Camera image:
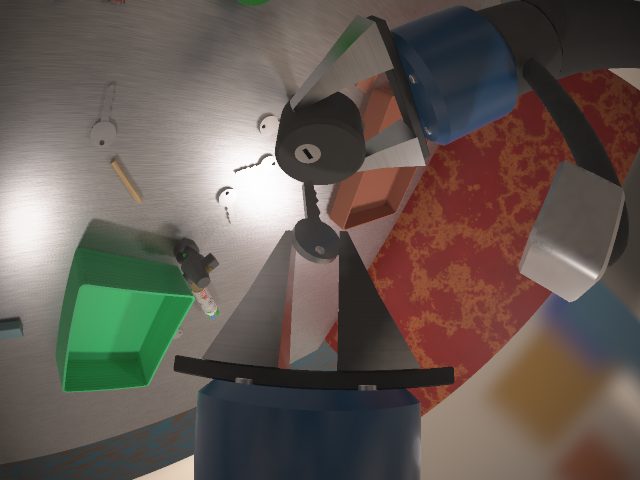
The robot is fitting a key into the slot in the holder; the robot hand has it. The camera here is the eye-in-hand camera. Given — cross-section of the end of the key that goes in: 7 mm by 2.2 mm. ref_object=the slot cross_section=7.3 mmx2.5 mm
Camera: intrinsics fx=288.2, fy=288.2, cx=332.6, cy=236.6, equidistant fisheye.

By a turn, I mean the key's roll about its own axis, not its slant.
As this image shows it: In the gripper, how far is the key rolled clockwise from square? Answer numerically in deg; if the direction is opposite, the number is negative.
29
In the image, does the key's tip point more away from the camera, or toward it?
away
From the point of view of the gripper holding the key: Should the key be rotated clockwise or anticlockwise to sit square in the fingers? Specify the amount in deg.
29° anticlockwise
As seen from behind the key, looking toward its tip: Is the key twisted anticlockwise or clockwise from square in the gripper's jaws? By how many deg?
29° clockwise
